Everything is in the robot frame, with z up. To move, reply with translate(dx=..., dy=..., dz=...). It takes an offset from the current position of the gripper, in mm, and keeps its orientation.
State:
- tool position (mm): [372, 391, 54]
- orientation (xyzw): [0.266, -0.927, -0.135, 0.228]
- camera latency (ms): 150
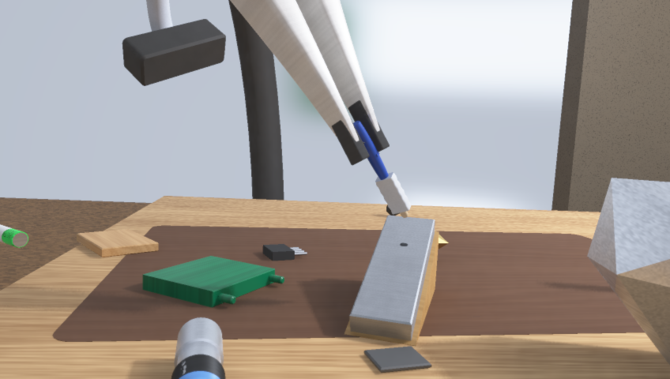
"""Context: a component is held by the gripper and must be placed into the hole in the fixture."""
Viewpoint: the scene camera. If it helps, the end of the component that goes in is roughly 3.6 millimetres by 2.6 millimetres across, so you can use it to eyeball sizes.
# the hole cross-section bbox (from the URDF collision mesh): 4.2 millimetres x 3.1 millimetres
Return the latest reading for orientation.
[0.266, -0.927, -0.135, 0.228]
